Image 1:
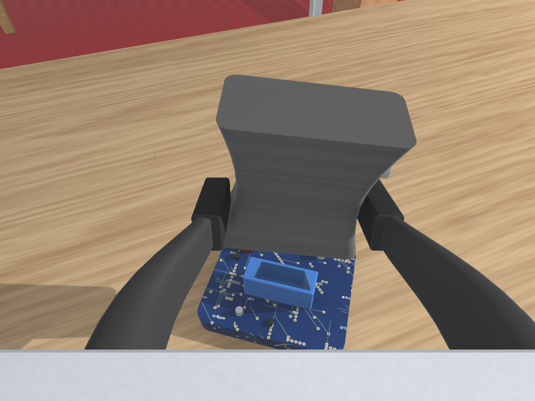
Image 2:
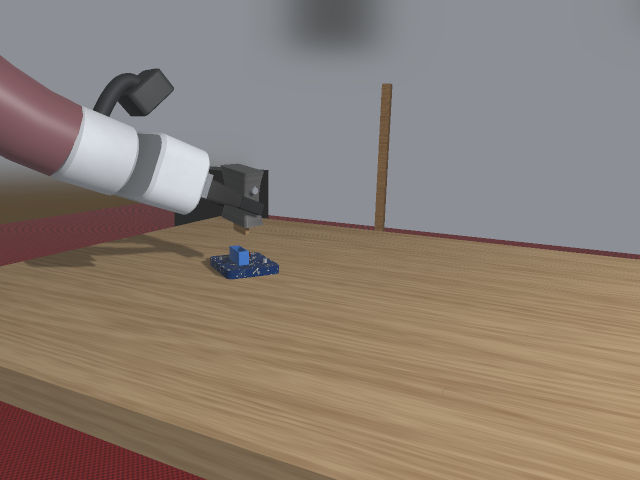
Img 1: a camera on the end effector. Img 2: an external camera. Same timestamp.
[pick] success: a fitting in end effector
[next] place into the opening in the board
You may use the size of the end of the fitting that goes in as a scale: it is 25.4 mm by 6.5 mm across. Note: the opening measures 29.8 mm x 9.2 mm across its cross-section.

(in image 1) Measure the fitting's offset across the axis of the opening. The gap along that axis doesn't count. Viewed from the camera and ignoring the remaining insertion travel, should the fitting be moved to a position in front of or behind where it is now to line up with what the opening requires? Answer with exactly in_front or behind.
in_front
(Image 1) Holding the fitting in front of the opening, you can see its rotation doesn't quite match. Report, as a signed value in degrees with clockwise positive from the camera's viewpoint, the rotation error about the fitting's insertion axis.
-12 degrees
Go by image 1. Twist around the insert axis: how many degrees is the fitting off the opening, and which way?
12°, counterclockwise
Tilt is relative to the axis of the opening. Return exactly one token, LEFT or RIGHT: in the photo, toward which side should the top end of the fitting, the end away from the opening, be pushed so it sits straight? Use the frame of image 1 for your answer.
LEFT
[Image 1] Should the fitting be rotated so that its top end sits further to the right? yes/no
no
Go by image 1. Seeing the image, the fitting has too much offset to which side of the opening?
The right
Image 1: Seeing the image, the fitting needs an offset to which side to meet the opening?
The left
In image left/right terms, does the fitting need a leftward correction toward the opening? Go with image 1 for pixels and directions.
Yes
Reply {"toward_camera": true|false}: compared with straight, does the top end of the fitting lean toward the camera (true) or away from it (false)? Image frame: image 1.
{"toward_camera": true}
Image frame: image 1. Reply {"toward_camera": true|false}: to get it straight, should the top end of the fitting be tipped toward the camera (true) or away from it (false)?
{"toward_camera": false}
